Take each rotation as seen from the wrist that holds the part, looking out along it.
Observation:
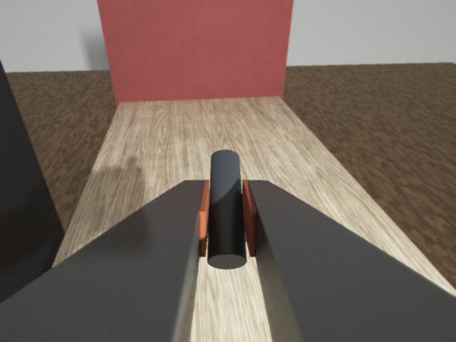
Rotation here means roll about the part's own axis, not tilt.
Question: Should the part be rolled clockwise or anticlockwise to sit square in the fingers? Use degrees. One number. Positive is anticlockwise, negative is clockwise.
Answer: 0
